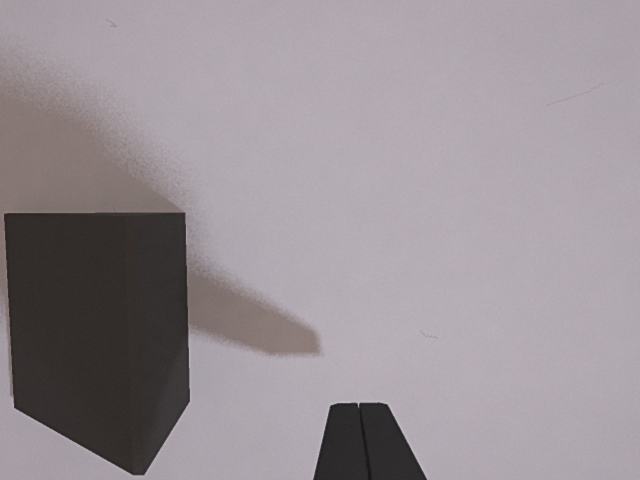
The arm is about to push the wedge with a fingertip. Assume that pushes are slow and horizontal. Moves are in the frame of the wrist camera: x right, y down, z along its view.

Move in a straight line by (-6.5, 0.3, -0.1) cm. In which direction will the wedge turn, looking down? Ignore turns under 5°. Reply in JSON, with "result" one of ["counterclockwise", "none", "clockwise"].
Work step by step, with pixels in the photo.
The push goes from (358, 411) to (53, 428).
In the photo, it goes mostly left.
The center of mass is at (106, 319). Projected to the push's height, it's at (97, 325).
The push's line passes below the center of mass.
Pushing left, below the center of mass, turns it clockwise.
Answer: {"result": "clockwise"}

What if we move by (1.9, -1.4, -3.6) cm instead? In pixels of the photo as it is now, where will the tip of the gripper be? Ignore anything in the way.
(511, 402)

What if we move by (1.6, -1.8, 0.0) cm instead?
(434, 329)
